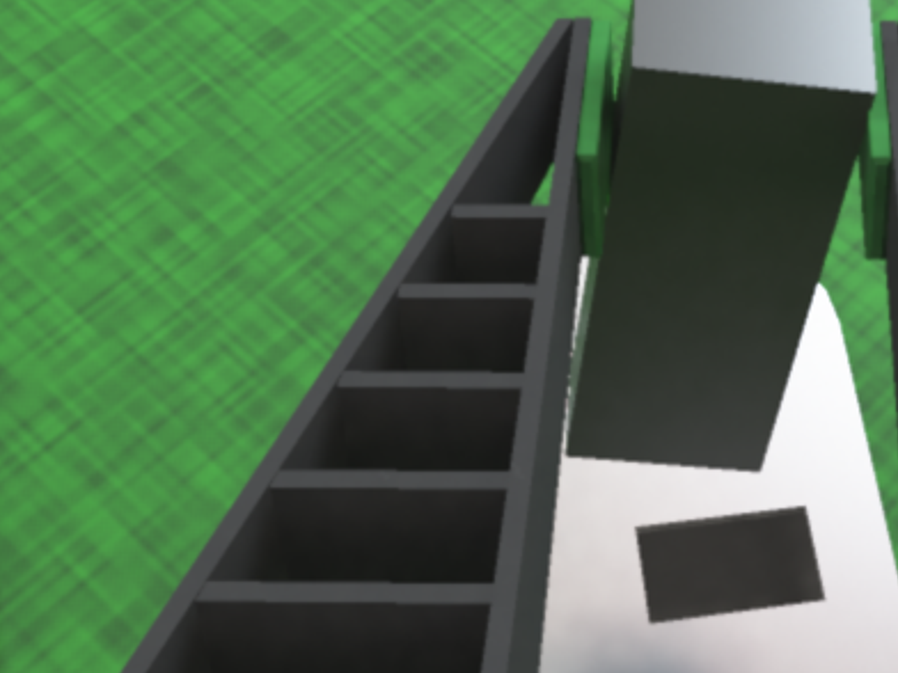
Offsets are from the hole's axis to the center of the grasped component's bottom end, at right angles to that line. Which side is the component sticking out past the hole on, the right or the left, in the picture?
left

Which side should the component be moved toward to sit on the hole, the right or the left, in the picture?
right

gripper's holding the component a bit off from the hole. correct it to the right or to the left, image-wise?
to the right

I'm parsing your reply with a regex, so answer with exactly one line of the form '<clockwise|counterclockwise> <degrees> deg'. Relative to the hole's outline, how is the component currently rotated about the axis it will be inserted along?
clockwise 10 deg

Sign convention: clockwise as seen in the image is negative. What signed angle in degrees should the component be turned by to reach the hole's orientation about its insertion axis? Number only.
10

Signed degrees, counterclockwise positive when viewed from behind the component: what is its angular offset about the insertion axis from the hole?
-10

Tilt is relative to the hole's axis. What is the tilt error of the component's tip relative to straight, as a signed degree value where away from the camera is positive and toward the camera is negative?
-7°

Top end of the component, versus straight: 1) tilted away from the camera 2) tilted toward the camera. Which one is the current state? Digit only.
1

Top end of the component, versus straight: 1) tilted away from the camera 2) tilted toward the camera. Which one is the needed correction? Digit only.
2

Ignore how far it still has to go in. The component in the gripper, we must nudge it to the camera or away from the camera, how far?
Away from the camera, 2 mm.

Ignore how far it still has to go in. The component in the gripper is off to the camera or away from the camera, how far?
To the camera, 2 mm.

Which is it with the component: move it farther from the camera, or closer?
Move it farther from the camera, 2 mm.

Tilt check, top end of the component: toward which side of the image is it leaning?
Right
